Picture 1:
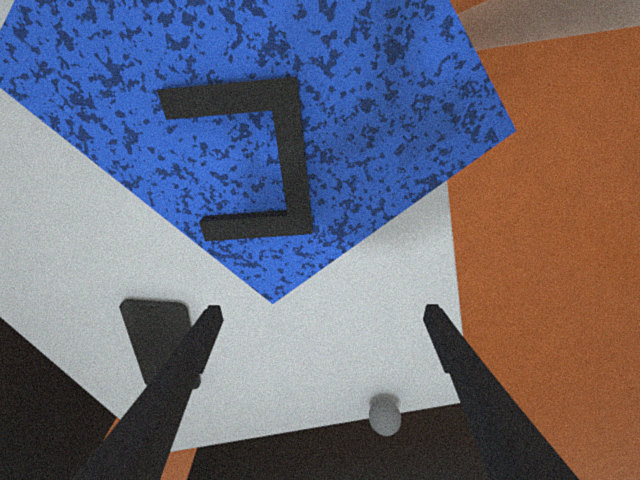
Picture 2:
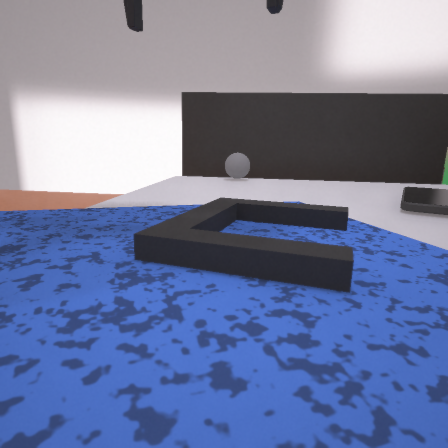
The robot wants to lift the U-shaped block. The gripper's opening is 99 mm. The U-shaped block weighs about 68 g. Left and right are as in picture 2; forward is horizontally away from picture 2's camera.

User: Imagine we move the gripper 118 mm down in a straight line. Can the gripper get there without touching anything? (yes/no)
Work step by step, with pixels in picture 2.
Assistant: Path of the gripper's tip: [198, 20] to [197, 192]
Height above the table: 138 mm to 20 mm
Nothing is in the way.
Answer: yes
